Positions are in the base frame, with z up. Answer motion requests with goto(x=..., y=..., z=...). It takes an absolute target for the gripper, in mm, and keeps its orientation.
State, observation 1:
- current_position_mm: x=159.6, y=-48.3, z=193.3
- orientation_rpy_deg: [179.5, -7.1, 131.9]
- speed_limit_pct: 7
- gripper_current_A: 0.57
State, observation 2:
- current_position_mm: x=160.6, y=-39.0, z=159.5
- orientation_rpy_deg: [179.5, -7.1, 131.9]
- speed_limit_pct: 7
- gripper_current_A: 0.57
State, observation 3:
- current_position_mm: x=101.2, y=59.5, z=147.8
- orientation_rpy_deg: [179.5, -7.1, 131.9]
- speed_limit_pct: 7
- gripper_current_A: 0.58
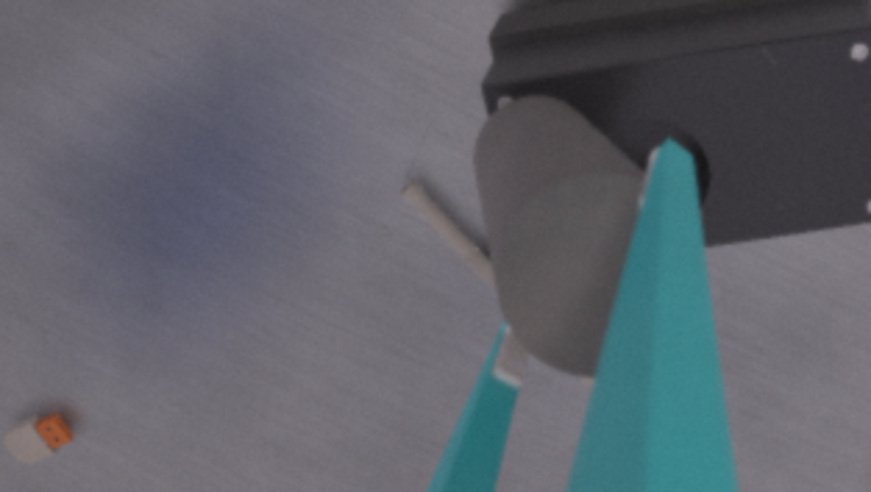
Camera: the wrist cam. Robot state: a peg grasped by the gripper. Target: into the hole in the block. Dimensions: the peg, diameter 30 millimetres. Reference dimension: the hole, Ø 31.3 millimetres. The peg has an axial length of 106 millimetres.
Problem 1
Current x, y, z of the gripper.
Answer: x=101.2, y=59.5, z=147.8
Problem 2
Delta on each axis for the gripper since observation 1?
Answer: x=-58.4, y=107.8, z=-45.5
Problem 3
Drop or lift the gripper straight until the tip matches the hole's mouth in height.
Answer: goto(x=101.2, y=59.5, z=138.6)
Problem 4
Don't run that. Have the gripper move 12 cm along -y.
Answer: goto(x=101.2, y=-60.5, z=147.8)
